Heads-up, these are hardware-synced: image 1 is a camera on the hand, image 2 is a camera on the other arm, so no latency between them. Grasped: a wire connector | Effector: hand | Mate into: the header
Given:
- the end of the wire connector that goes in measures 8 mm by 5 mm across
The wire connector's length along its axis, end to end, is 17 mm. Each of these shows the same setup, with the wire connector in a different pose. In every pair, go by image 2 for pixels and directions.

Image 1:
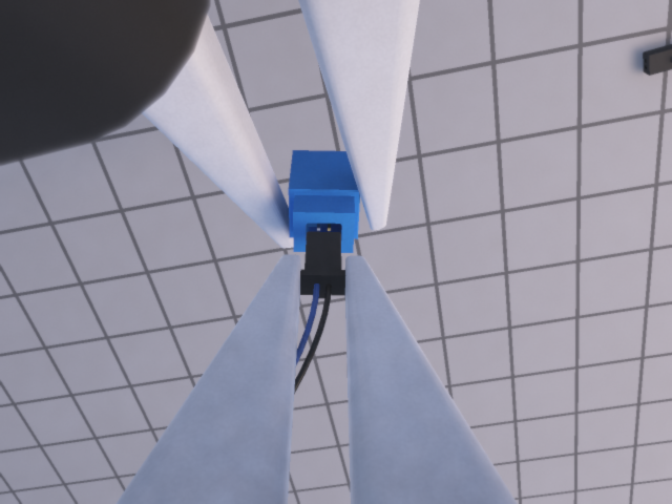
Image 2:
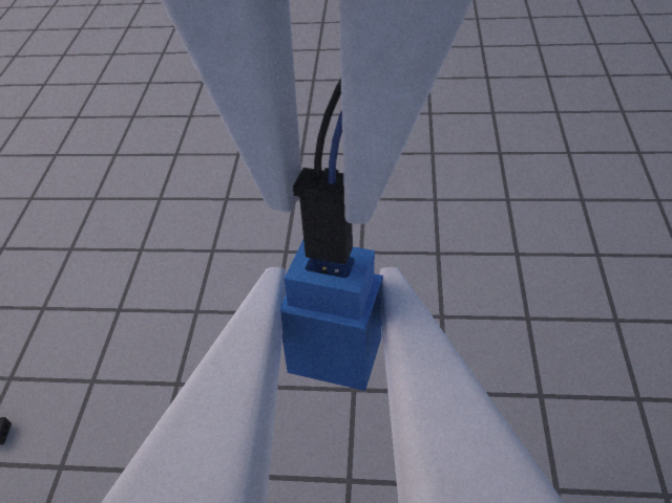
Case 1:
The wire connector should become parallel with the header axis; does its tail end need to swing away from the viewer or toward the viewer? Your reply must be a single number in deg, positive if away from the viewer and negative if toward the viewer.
0
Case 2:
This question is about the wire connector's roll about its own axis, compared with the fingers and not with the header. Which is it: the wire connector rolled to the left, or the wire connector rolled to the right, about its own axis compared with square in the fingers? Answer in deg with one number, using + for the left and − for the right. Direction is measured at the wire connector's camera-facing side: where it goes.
0
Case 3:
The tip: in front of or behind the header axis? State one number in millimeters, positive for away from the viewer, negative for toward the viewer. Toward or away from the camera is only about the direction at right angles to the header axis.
-0.2
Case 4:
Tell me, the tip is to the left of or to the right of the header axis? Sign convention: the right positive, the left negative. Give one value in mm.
-0.1
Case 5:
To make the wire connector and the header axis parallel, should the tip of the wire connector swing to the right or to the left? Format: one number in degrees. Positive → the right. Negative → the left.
0
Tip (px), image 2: [329, 252]
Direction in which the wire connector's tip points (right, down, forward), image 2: [0.04, 0.73, 0.69]

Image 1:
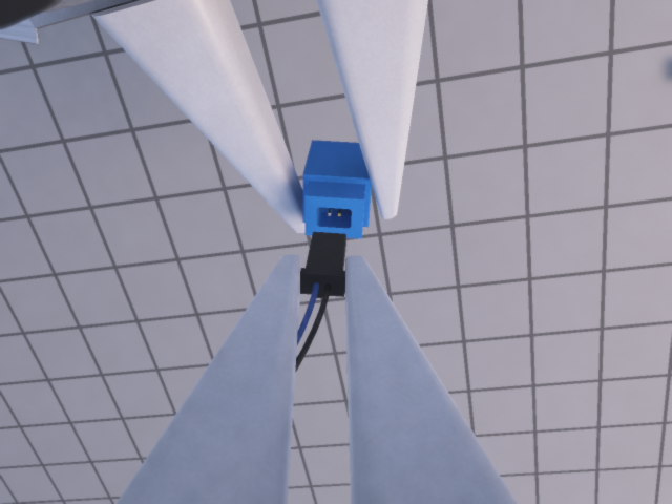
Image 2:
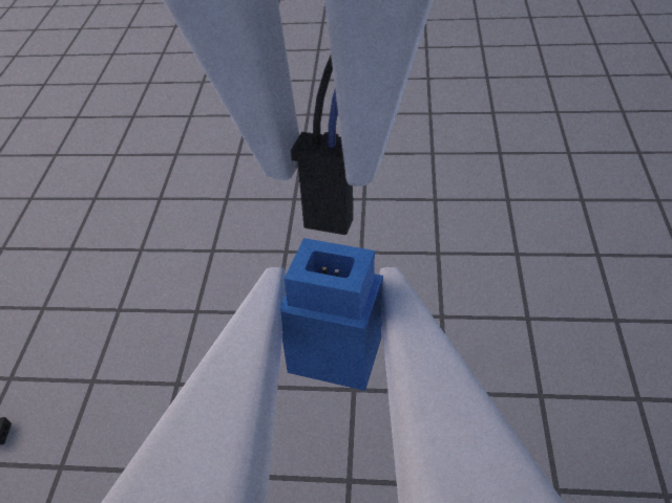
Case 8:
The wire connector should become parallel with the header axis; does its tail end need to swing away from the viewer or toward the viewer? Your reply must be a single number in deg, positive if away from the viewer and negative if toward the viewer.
0
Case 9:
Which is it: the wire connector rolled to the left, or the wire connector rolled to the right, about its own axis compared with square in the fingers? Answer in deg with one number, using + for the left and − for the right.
0
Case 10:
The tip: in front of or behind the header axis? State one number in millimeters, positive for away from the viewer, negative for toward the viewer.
-0.1
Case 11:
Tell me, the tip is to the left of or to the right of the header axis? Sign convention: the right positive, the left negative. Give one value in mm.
0.2
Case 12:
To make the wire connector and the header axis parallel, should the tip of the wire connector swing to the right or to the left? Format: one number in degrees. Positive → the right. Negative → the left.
0
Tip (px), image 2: [328, 223]
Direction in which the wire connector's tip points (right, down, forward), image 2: [0.04, 0.73, 0.69]

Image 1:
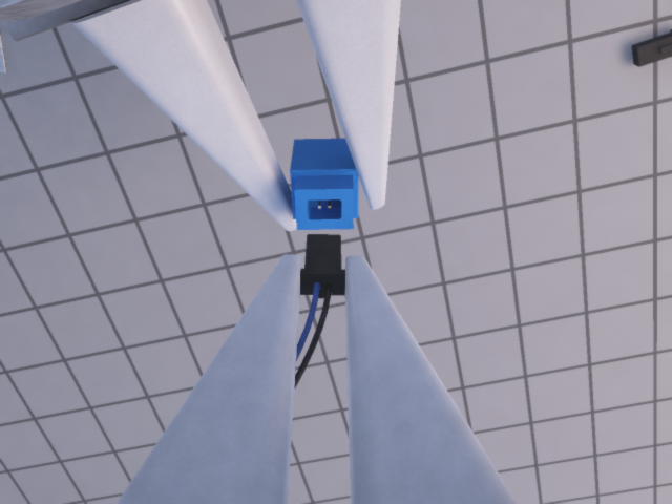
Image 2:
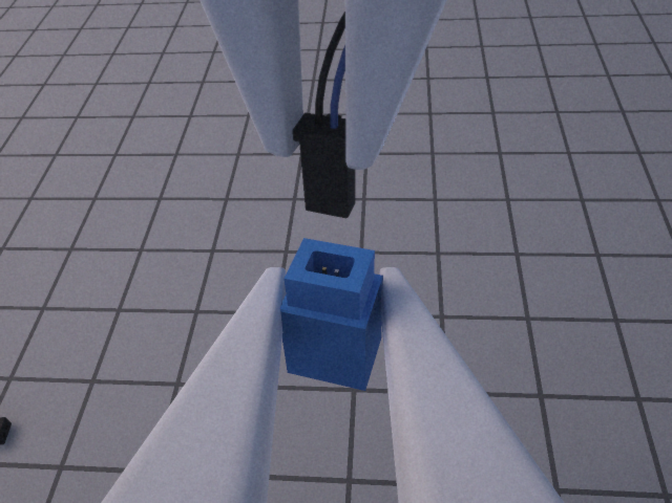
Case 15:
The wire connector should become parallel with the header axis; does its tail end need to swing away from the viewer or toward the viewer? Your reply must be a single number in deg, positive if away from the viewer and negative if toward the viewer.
0
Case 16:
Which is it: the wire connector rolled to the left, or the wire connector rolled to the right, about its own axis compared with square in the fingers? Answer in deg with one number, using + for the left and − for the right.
0
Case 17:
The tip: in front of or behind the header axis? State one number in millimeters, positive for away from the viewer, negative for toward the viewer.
1.7
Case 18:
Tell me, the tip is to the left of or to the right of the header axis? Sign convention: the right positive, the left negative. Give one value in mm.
0.7
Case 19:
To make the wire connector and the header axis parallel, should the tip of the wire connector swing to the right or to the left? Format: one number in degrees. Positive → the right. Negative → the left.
0
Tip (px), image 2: [330, 206]
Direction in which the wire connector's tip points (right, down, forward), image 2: [0.04, 0.73, 0.69]

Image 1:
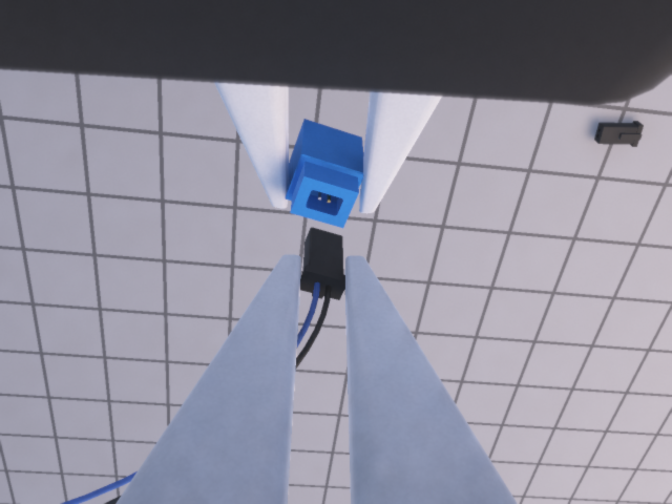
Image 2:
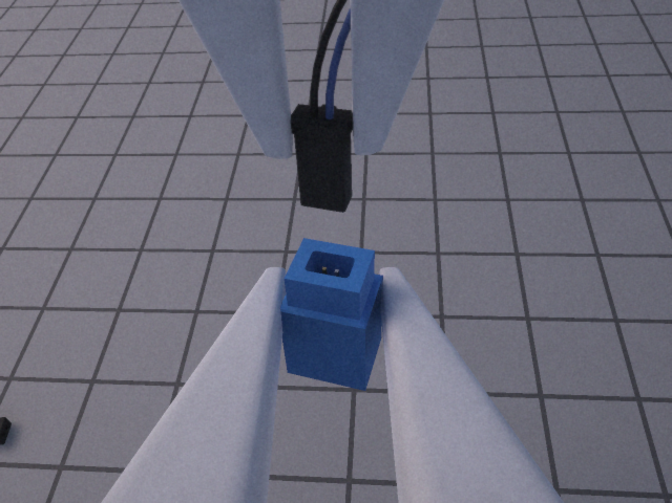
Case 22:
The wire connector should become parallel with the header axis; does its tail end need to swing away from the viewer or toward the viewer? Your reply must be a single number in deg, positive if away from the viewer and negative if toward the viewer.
0
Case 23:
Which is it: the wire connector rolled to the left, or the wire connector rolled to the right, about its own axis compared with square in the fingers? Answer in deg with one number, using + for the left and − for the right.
18
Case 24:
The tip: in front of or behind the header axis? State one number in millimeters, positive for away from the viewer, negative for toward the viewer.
-0.1
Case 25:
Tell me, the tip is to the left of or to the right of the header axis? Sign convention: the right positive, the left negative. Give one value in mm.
0.0
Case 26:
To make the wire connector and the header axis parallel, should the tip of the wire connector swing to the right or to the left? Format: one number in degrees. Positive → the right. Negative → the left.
0
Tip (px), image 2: [326, 201]
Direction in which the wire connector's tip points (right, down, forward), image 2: [0.04, 0.73, 0.69]
